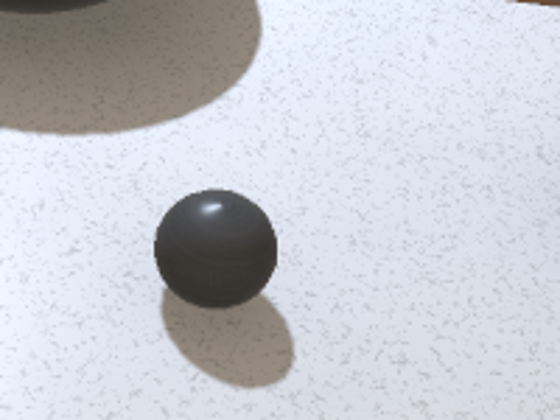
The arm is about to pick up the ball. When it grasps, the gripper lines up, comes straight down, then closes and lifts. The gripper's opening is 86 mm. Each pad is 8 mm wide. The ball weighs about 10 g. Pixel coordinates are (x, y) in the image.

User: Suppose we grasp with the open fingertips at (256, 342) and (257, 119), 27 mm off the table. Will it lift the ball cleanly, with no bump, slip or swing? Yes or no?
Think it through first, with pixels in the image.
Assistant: Way in: clear.
The fingers overlap it by 4 mm from their tips.
They meet a corner or a slope.
That's too steep for friction to hold.
Answer: No
